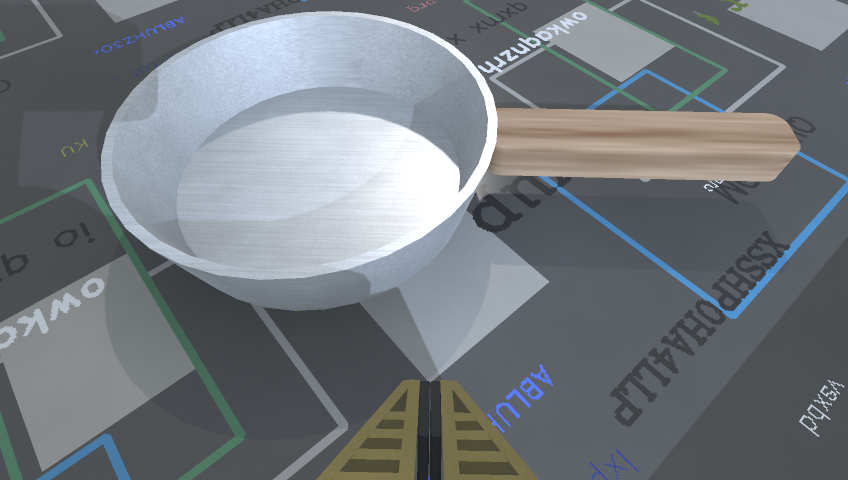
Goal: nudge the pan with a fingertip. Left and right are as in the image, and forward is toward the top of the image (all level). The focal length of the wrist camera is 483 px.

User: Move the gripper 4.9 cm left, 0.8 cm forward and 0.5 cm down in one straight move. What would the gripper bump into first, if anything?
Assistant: Nothing

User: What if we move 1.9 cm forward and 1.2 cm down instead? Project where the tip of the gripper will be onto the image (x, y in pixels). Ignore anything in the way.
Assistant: (429, 350)

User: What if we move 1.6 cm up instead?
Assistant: (430, 380)

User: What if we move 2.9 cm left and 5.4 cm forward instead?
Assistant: (336, 232)

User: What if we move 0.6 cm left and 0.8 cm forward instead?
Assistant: (408, 369)

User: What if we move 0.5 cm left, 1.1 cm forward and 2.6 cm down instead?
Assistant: (414, 392)

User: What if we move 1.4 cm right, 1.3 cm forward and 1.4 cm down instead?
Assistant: (476, 371)

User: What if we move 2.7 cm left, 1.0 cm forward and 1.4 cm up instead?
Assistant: (319, 344)
